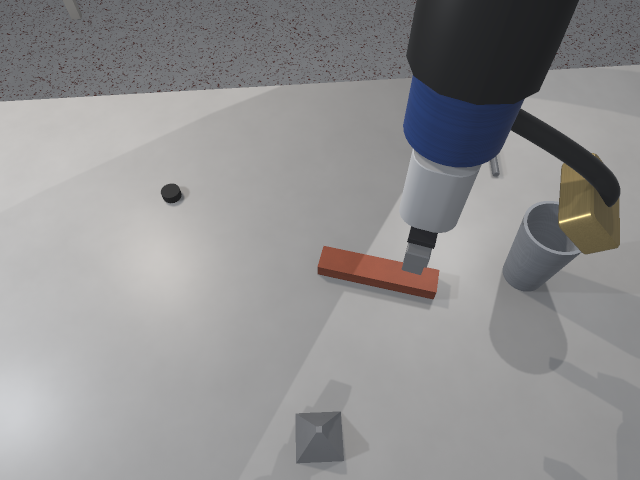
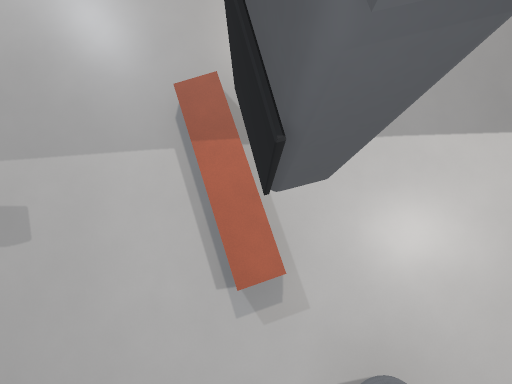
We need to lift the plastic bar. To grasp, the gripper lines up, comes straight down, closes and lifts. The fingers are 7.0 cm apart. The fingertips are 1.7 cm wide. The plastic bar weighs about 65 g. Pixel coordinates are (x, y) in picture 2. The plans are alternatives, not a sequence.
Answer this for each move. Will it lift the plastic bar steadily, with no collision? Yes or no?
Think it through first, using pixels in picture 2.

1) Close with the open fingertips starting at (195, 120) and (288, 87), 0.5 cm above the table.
Way in: a finger hits the plastic bar at (194, 123).
Answer: No

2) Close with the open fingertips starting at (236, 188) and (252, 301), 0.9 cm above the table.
Way in: a finger hits the plastic bar at (221, 186).
Answer: No

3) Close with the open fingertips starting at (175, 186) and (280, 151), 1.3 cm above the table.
Way in: clear.
The fingers overlap it by 0.4 cm from their tips.
Width at the pads: 2.9 cm
Once gripped, the pads press on it head-on.
Weight: about 65 g
Center of mass: (227, 176), 0.3 cm horizontally from the middle of where it's gripped
The pads can hold that.
Answer: Yes
